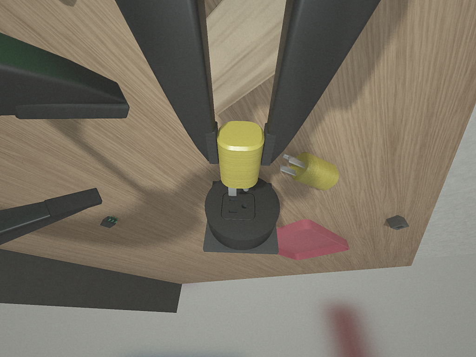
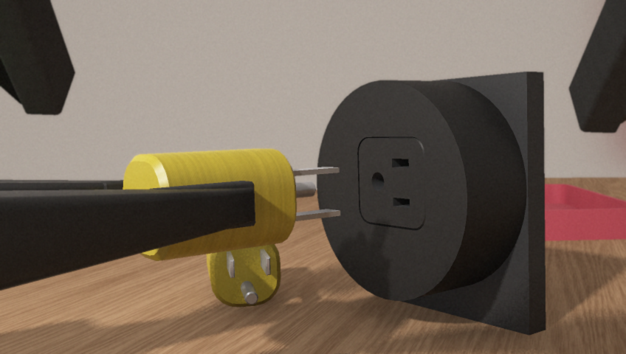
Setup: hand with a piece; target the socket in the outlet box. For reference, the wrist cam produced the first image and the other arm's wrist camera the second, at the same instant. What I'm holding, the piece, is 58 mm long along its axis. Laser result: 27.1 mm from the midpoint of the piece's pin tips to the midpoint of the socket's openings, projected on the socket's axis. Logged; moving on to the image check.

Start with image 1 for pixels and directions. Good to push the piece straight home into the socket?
Yes. It's lined up and straight, so guide it straight in.
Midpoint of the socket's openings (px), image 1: (238, 205)
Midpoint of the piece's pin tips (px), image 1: (238, 189)
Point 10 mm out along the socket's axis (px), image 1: (238, 200)
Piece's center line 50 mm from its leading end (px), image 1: (240, 143)
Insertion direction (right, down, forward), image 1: [-0.01, 0.62, 0.79]
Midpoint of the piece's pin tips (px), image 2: (323, 189)
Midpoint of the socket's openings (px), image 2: (389, 182)
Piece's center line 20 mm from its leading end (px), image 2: (268, 195)
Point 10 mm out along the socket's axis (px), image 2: (366, 184)
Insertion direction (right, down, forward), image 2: [0.80, -0.07, 0.59]
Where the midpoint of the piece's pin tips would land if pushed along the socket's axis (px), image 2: (389, 183)
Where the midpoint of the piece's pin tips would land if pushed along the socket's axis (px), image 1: (238, 205)
